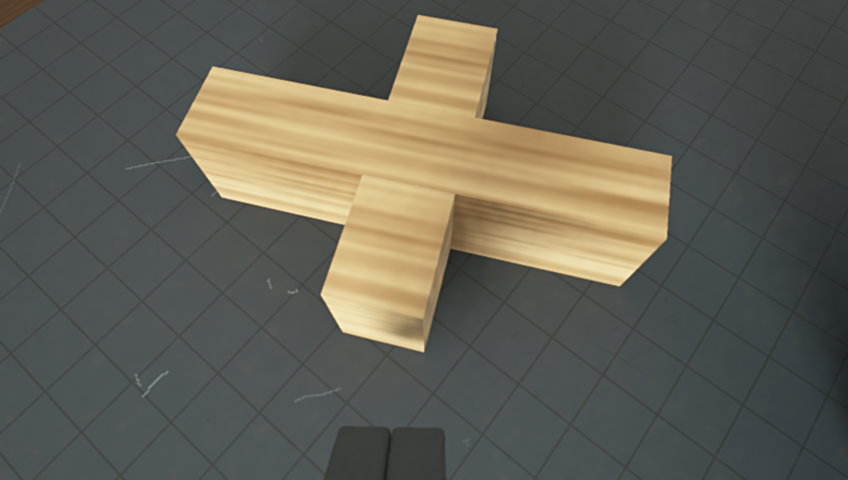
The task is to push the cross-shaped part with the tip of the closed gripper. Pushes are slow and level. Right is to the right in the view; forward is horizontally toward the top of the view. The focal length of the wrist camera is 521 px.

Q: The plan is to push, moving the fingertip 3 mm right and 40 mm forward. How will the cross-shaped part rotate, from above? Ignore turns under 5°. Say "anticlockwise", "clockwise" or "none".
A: none

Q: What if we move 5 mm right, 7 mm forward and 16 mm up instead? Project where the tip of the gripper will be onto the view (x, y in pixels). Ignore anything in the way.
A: (416, 393)
